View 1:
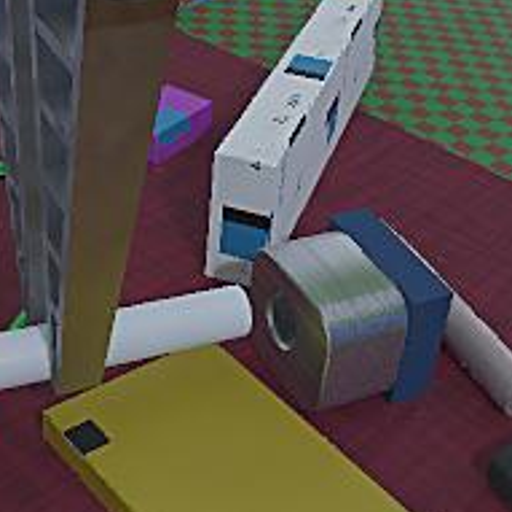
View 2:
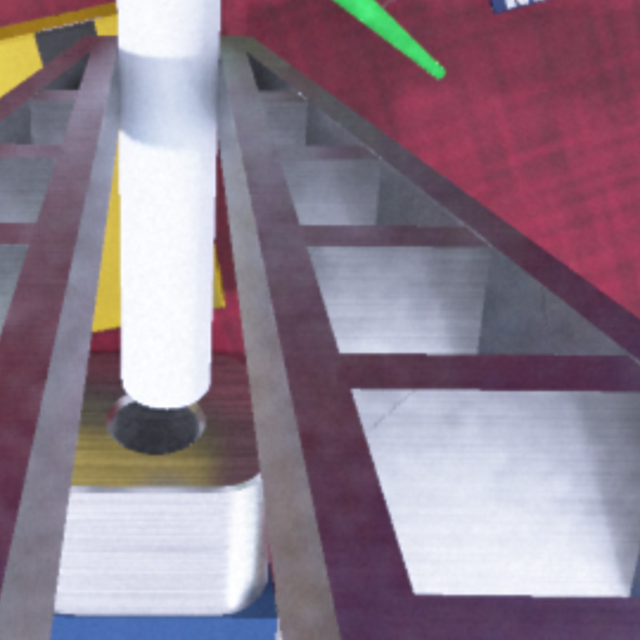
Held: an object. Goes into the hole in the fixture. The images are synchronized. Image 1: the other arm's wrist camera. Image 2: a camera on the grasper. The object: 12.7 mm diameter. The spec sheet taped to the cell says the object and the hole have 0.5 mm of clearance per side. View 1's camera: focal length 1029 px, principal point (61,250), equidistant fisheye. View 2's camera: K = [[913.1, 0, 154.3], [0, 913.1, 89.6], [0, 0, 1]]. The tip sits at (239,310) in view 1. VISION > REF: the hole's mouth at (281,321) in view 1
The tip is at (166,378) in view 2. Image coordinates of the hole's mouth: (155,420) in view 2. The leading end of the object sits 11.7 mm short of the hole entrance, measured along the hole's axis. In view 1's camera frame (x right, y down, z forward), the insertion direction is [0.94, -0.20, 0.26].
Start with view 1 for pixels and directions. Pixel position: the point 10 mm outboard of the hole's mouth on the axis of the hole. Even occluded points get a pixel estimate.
(246,330)
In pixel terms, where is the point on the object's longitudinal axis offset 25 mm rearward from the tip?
(146,330)
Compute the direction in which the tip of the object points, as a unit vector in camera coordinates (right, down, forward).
[0.95, -0.17, 0.28]
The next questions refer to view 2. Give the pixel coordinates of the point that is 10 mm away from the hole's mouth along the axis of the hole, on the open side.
(155,365)
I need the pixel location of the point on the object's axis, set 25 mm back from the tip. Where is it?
(167,226)
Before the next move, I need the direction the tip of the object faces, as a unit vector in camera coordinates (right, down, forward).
[0.00, 0.93, 0.36]
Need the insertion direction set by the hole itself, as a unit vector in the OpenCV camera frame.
[0.00, 0.95, 0.32]
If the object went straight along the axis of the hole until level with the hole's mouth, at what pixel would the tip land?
(165,445)
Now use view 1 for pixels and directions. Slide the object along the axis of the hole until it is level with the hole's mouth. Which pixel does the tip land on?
(280,299)
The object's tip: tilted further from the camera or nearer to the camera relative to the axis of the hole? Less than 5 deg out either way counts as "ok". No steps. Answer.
ok
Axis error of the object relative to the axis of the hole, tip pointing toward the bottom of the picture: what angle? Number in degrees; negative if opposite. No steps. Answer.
2
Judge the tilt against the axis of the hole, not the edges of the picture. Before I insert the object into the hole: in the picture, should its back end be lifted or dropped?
Dropped
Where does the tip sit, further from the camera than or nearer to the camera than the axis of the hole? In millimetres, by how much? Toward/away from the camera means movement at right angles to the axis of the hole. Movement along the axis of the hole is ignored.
2.7 mm nearer
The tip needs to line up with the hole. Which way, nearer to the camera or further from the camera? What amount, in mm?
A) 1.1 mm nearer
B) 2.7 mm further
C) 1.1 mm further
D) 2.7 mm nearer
B
